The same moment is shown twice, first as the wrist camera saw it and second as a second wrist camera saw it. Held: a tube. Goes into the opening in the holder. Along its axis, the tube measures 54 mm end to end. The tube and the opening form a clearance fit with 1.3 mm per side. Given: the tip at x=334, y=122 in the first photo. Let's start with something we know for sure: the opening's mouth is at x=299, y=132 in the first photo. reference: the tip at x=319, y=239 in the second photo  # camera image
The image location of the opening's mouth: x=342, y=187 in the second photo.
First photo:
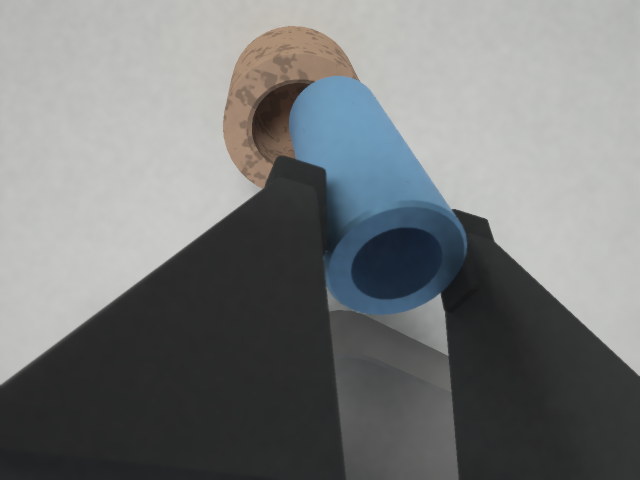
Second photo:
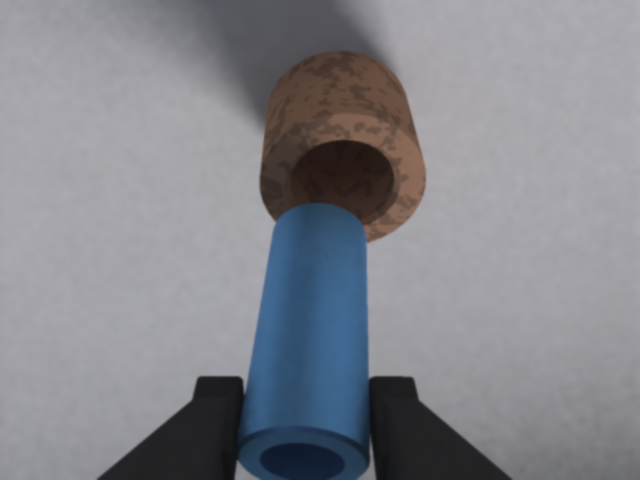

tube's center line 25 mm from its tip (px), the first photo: x=356, y=172
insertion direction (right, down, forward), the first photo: [-0.09, -0.58, 0.81]
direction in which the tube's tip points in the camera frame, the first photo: [-0.15, -0.60, 0.79]
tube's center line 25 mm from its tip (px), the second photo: x=312, y=323
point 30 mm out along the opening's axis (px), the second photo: x=349, y=279
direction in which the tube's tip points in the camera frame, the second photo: [0.06, -0.69, 0.72]
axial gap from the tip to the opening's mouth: 9 mm
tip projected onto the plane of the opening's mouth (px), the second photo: x=318, y=214
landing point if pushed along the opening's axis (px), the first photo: x=330, y=109

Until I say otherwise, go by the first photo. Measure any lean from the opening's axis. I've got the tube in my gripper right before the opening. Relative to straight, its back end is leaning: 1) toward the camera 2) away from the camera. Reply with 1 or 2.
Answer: 2

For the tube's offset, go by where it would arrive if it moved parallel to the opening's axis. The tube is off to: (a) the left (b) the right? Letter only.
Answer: b

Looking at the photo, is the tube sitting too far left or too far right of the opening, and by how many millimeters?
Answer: Too far right, 9 mm

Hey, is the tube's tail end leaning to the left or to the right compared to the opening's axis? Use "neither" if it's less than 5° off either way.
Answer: neither

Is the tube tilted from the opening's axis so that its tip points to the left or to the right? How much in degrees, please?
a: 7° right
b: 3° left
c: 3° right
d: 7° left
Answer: b

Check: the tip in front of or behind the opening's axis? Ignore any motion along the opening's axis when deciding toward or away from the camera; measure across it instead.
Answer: in front

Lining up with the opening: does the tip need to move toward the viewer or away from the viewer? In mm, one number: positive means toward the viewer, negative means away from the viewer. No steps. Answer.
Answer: -4
